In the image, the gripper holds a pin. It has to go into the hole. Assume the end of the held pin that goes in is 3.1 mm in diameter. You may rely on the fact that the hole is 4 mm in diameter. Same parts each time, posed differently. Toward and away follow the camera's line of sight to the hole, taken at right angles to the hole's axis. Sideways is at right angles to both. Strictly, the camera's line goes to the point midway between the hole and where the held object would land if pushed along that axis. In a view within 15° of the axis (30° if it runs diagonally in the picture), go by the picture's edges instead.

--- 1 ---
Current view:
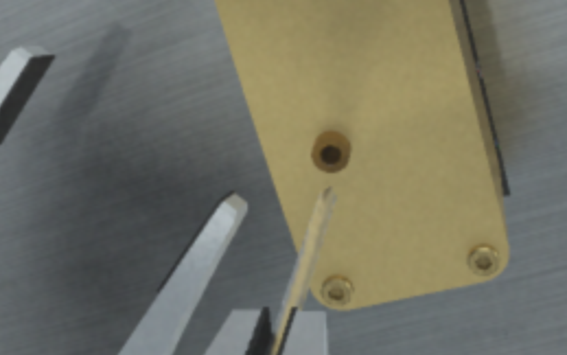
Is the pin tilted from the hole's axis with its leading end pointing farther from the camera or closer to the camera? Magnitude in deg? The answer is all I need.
Farther, 3.1°

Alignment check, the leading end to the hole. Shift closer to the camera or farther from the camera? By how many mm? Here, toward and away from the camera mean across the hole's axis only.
Closer, 0.7 mm

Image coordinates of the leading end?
(330, 187)

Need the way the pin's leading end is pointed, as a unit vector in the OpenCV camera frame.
[0.00, -0.40, 0.92]

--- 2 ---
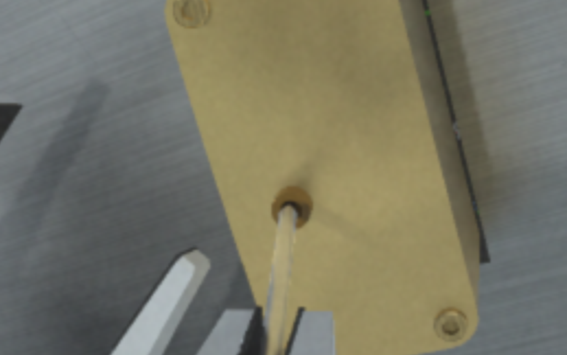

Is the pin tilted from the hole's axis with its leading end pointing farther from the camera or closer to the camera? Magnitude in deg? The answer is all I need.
Farther, 5.6°

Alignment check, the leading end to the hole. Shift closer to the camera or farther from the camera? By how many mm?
Farther, 1.4 mm

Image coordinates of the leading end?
(289, 206)

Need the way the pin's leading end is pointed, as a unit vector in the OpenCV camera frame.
[-0.12, -0.34, 0.93]

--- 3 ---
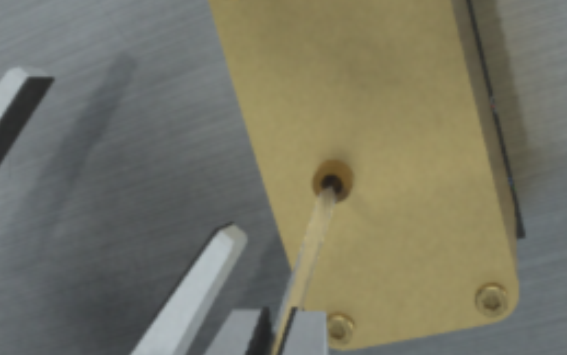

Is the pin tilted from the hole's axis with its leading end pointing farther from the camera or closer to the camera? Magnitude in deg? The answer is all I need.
0.0°

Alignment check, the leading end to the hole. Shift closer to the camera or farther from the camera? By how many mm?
0.0 mm

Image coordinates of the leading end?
(330, 187)

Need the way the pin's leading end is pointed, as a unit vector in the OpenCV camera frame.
[0.00, -0.40, 0.92]

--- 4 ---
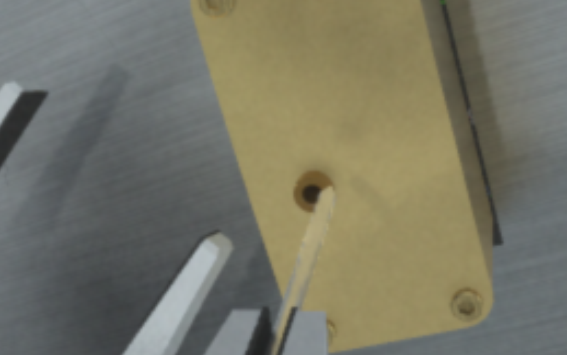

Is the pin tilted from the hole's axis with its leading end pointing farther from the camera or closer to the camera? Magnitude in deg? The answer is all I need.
0.0°

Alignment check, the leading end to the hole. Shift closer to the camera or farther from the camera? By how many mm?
Farther, 6.6 mm

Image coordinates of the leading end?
(330, 187)

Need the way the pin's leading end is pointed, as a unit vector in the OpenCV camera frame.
[0.00, -0.40, 0.92]

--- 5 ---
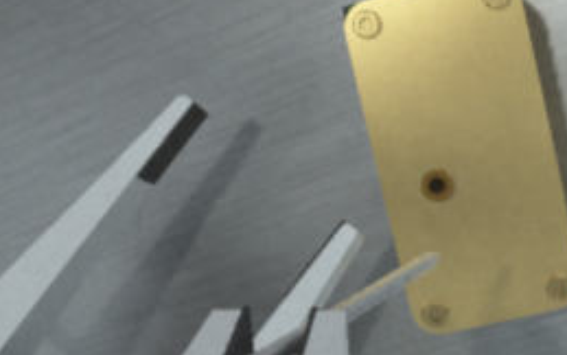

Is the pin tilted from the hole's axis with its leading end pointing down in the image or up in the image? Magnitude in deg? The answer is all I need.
Up, 0.3°

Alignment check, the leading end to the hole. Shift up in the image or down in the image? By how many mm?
Up, 3.1 mm

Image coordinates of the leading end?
(438, 254)

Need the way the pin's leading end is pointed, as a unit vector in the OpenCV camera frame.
[0.30, -0.17, 0.94]

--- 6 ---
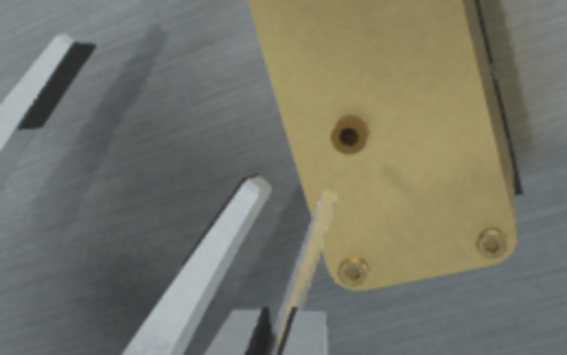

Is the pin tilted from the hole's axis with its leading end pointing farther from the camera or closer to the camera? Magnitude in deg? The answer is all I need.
Farther, 0.1°

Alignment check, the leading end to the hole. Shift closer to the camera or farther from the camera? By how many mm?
Farther, 0.3 mm

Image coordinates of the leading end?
(331, 188)

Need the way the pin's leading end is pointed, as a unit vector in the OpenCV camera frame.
[0.00, -0.40, 0.92]

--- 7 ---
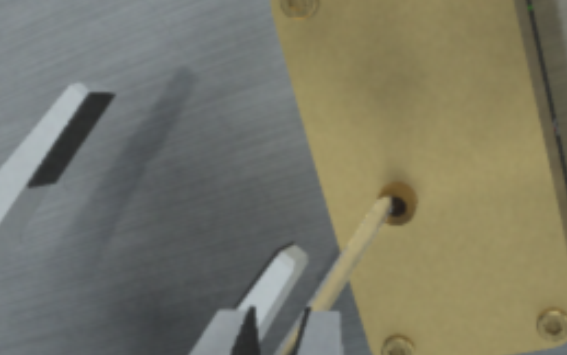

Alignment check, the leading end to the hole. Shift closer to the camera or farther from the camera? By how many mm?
Farther, 1.8 mm

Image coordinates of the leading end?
(390, 196)

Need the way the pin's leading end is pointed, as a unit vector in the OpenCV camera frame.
[0.16, -0.37, 0.92]
